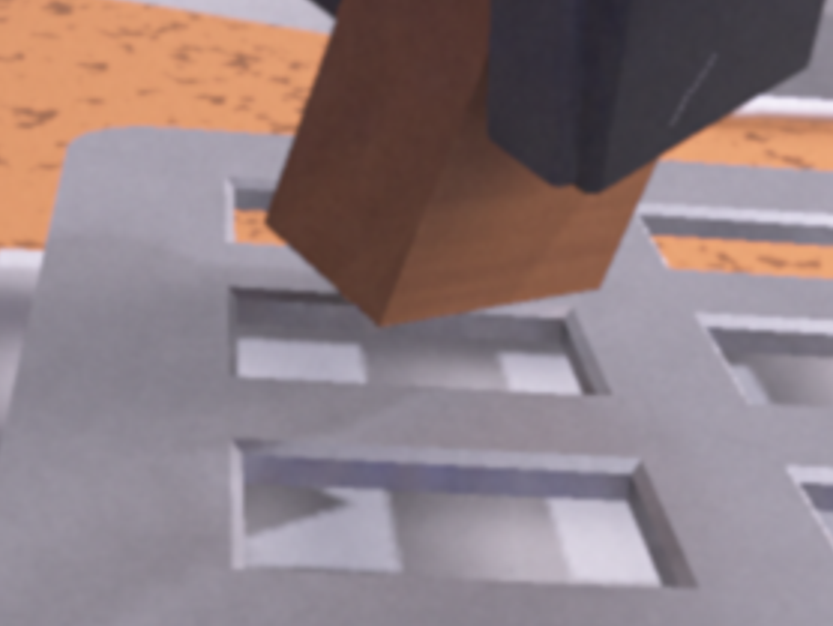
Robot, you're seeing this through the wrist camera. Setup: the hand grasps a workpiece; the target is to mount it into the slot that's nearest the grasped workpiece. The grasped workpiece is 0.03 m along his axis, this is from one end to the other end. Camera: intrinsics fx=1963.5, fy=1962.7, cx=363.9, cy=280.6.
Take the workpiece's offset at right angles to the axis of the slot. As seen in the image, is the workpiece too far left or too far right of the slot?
Too far right
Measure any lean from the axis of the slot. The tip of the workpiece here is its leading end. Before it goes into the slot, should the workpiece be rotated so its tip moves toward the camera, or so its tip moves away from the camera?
It should be rotated so its tip moves toward the camera.
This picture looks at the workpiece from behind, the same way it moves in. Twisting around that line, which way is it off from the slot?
Counterclockwise.
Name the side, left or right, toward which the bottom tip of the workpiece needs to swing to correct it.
right
